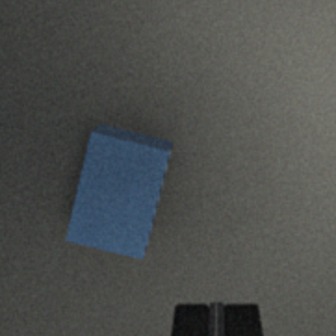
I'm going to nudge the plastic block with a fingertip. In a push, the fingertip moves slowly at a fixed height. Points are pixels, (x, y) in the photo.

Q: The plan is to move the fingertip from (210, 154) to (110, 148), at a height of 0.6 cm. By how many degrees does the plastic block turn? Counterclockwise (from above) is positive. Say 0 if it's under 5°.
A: 65
